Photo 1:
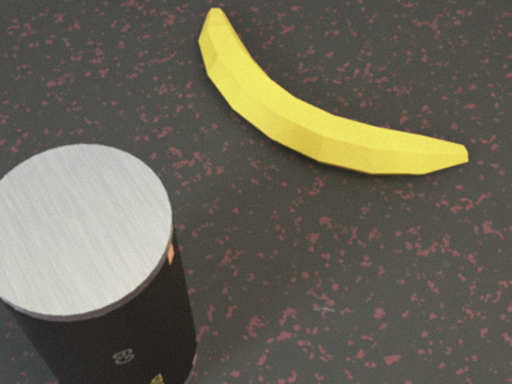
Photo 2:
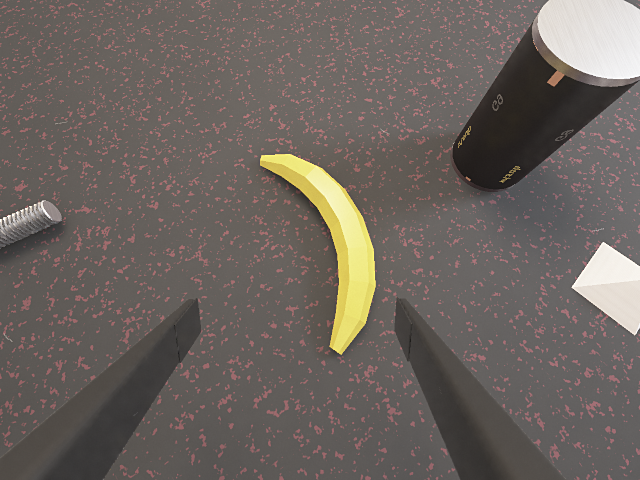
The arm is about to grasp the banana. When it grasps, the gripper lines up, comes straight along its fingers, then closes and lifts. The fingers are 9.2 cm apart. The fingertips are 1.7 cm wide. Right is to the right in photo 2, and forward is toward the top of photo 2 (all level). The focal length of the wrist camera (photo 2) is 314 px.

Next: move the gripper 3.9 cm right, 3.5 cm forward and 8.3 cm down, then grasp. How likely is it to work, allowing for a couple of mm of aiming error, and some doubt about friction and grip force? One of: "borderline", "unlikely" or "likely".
likely

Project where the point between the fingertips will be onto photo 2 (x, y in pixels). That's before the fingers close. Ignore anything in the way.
[357, 278]

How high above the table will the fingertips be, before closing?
1.2 cm

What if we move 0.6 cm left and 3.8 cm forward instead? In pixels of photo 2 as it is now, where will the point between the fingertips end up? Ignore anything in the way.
[286, 237]

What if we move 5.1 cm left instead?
[189, 314]

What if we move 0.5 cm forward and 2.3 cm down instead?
[300, 309]

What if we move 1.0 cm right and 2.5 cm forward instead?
[318, 263]
